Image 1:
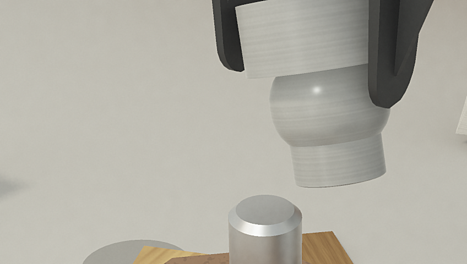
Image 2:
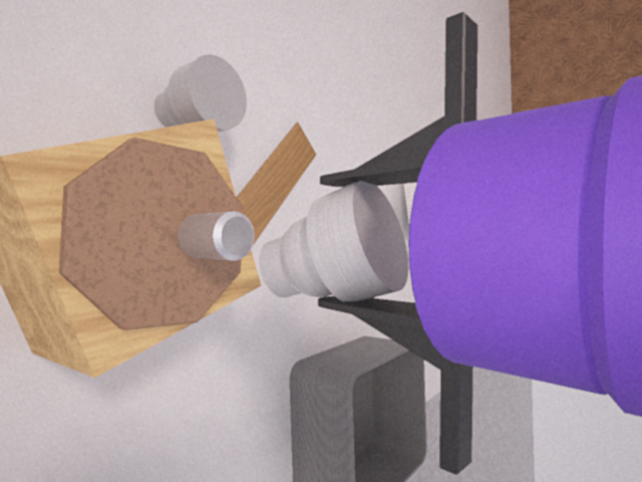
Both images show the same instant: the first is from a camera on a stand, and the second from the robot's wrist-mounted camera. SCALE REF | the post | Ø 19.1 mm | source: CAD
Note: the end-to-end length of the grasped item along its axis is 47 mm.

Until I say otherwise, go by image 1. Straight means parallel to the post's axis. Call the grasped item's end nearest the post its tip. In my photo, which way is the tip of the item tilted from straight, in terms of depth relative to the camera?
Toward the camera

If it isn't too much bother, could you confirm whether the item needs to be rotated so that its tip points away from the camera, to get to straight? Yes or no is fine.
Yes

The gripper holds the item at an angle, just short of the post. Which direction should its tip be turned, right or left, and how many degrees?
Left, 9 degrees

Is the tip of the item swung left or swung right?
It's swung right.

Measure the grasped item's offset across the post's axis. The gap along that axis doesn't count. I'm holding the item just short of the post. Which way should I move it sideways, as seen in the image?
Left.

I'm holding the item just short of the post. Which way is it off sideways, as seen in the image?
Right.

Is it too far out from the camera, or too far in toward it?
Too far out from the camera, 7 mm.

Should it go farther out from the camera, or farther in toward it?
Farther in toward the camera, 7 mm.
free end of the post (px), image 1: (264,209)
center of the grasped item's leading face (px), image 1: (340,177)
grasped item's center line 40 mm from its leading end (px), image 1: (318,23)
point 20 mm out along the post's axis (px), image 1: (264,139)
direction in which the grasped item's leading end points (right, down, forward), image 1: [0.15, 0.98, 0.11]
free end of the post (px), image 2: (237,236)
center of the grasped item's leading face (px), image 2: (278,269)
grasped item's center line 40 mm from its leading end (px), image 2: (364,240)
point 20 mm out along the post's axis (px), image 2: (271,236)
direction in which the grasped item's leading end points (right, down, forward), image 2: [-0.82, 0.29, 0.50]
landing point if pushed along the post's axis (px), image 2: (268,268)
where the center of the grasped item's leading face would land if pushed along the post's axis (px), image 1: (339,197)
